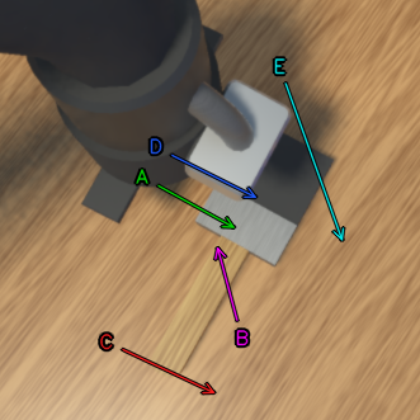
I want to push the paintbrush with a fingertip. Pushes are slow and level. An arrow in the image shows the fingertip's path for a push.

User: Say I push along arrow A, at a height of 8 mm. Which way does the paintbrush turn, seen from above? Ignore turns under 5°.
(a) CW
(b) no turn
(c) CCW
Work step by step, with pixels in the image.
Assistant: The push goes from (158, 185) to (233, 227).
In the image, it goes mostly right.
The center of mass is at (242, 231).
The push's line passes through the center of mass.
Pushing right, through the center of mass, slides it with almost no turn.
Answer: b
